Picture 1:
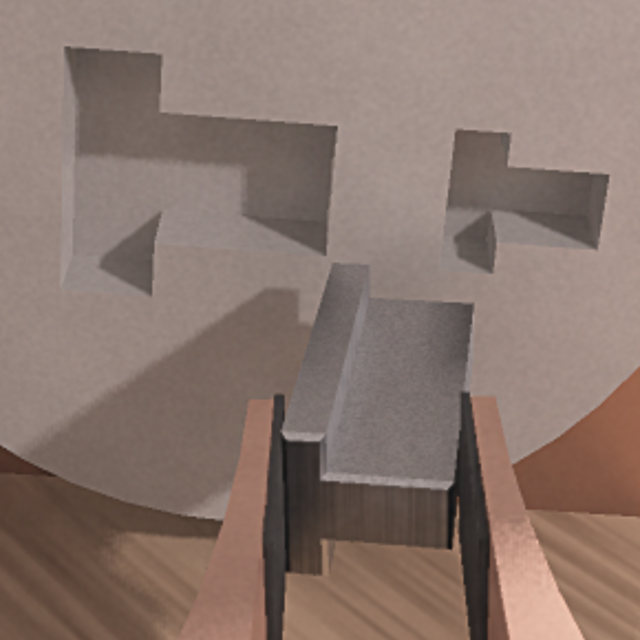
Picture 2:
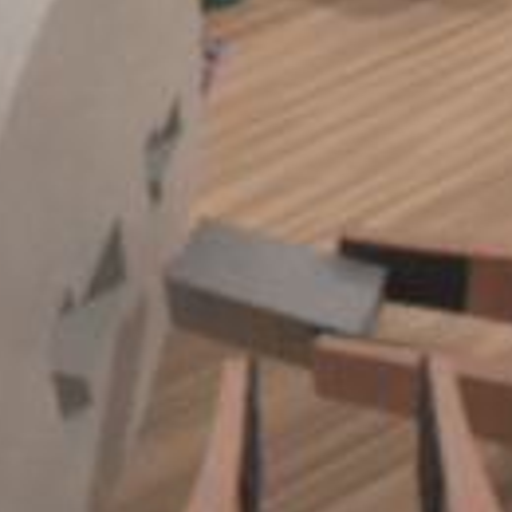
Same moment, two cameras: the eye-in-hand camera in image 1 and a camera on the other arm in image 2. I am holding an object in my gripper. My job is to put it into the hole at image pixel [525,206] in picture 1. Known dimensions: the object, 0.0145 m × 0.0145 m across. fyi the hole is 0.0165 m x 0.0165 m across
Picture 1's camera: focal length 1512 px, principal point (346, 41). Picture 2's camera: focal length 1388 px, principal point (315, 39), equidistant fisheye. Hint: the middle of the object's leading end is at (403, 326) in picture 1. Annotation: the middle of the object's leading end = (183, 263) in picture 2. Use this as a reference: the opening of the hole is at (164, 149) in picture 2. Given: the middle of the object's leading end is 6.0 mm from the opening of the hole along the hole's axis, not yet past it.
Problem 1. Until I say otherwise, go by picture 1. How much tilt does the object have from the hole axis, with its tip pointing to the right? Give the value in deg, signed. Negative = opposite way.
7

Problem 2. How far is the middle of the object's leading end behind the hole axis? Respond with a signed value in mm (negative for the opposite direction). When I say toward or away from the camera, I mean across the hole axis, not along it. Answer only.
8.8

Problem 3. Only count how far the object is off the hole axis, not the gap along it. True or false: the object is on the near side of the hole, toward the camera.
False

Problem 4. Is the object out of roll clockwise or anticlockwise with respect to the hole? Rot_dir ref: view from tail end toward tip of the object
Anticlockwise

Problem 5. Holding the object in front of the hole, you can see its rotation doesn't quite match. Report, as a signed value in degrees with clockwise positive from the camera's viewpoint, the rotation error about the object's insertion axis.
-5 degrees

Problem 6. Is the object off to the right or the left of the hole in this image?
The left

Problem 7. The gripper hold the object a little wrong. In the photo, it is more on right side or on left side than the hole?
Left side

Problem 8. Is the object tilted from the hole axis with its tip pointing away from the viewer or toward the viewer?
Away

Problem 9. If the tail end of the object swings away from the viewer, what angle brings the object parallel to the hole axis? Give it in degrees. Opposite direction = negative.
2
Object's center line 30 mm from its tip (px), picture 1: (368, 507)
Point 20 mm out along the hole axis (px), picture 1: (548, 306)
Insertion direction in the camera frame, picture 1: [0.00, -0.36, 0.93]
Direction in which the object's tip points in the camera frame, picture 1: [0.14, -0.34, 0.93]
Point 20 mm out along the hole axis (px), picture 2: (291, 172)
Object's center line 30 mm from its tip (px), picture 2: (369, 320)
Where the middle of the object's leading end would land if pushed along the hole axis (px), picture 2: (146, 256)
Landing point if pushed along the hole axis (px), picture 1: (401, 296)

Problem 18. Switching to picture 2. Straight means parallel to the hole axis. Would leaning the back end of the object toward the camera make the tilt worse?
Yes

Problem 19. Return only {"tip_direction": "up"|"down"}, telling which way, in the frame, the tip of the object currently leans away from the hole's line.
{"tip_direction": "up"}
